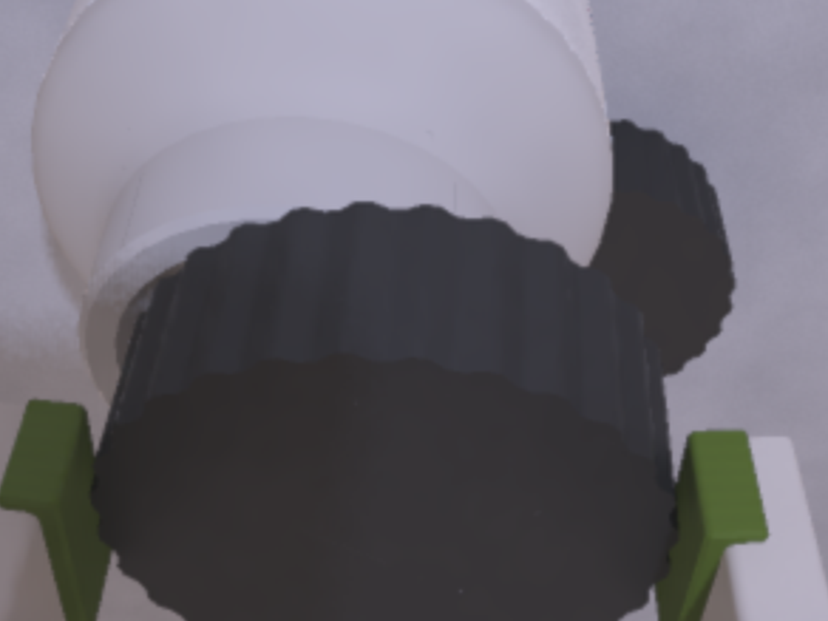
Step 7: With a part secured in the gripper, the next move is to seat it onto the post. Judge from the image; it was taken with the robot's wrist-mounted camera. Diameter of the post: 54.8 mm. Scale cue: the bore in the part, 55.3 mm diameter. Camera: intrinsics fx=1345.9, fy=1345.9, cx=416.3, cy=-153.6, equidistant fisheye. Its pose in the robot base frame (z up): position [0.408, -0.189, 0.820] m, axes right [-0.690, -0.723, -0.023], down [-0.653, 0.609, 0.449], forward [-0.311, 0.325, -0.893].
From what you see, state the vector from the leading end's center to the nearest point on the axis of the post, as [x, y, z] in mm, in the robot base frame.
[3.5, 14.0, 0.0]
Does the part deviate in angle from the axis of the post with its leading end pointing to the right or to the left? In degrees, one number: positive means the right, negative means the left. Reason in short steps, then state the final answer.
Leading end at (394, 399)
20 mm back along its center line: (381, 540)
If it were straight, that would be at (388, 542)
The difference has a component of 7.1 px to the left
At about 9.72 px/mm, that's 7.1 / 9.72 = 0.7 mm
Its tail end leans asin(0.7 / 20) = 2° that way, so its leading end points to the right
Final answer: +2
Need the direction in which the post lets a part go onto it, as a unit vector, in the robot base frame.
[0.00, 0.00, -1.00]
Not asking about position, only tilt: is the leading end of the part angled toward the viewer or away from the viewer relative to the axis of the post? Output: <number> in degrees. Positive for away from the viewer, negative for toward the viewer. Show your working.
If it were straight, the part would be seen about 50° from end-on
It's seen about 50° from end-on
Its tail end leans 50 - 50 = 0°
Final answer: 0
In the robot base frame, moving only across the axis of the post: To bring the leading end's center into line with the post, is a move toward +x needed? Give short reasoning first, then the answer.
Move to the right ≈ -11.9 mm, along [-0.75, -0.66, 0.00]
Move away from the viewer ≈ 8.2 mm, along [-0.66, 0.75, 0.00]
x: -11.9 × -0.75 + 8.2 × -0.66 = 3.5 mm
Final answer: yes
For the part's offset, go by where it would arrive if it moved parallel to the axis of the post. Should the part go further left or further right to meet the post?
left
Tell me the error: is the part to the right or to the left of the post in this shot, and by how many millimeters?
To the right, 11.9 millimeters
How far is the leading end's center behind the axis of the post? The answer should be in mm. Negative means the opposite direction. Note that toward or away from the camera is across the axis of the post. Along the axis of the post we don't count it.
-8.2
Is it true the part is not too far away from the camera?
Yes
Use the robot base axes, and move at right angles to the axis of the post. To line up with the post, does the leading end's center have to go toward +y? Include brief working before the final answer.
Move to the right ≈ -11.9 mm, along [-0.75, -0.66, 0.00]
Move away from the viewer ≈ 8.2 mm, along [-0.66, 0.75, 0.00]
y: -11.9 × -0.66 + 8.2 × 0.75 = 14.0 mm
Final answer: yes
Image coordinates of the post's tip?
(295, 373)
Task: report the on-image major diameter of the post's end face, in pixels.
426 px
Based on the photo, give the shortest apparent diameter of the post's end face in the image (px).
273 px
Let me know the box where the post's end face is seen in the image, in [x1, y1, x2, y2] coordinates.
[85, 219, 509, 495]
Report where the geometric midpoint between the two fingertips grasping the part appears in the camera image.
(383, 502)
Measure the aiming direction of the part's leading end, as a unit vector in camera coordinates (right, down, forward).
[0.06, -0.44, 0.90]
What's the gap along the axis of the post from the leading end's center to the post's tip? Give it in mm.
9.6 mm
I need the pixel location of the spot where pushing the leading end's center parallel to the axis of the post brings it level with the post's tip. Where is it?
(397, 338)
